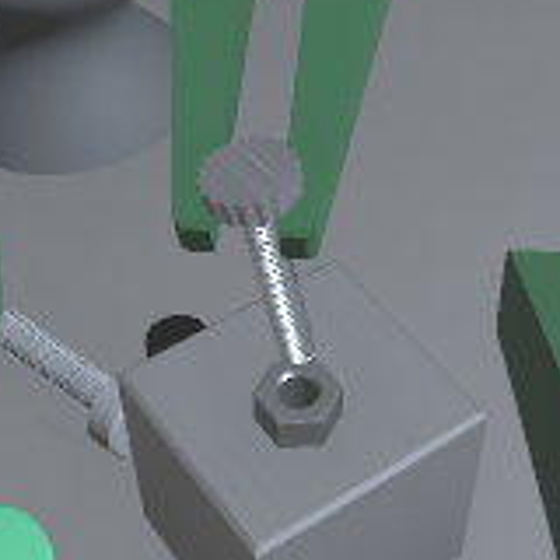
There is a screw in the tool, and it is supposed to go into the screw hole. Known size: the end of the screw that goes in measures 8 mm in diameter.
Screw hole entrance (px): (297, 390)
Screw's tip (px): (298, 351)
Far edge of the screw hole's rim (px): (297, 374)
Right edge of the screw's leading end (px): (315, 349)
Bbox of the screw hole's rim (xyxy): [277, 374, 318, 406]
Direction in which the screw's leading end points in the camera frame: [0.20, 0.64, 0.74]
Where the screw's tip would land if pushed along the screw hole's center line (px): (298, 374)
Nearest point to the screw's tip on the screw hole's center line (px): (297, 367)
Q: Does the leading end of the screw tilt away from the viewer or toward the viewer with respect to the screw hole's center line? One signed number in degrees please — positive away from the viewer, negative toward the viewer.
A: -0.8
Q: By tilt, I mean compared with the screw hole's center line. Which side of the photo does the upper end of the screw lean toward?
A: The left.
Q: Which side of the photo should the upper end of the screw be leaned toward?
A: The right.
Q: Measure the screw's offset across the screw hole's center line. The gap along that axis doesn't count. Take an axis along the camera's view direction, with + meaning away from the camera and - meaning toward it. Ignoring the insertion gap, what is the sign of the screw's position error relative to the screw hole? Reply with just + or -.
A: +
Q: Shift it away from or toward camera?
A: Toward
